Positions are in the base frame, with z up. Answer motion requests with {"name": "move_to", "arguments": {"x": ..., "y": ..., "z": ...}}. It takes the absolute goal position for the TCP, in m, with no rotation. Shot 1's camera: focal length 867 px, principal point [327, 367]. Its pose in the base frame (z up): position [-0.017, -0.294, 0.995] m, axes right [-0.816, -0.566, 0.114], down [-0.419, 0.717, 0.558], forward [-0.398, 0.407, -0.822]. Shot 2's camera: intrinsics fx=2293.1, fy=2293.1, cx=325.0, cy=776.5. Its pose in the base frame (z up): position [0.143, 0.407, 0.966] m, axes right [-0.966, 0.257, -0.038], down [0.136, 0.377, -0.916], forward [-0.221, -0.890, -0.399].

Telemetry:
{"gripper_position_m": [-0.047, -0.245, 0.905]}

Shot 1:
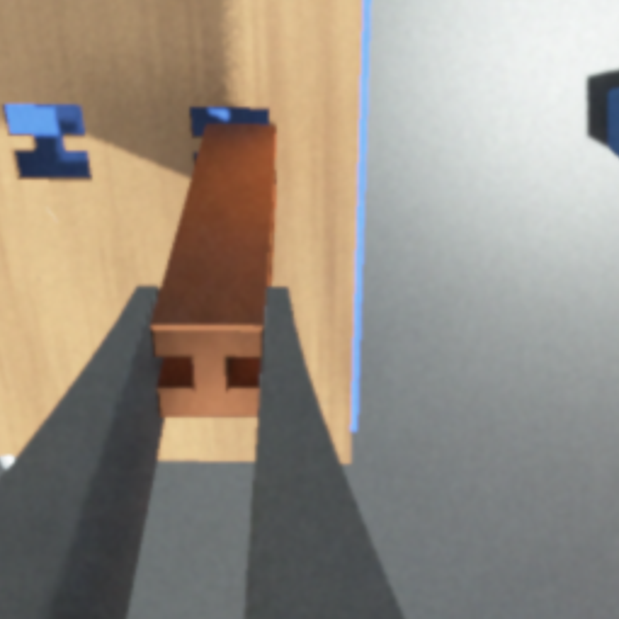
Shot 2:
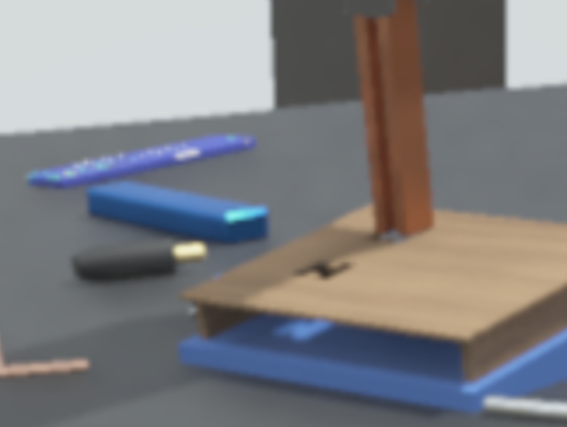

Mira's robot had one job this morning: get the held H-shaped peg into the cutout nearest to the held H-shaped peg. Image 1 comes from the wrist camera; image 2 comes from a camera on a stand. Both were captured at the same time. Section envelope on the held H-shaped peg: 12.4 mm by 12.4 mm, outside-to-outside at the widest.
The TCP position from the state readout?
[-0.047, -0.245, 0.905]
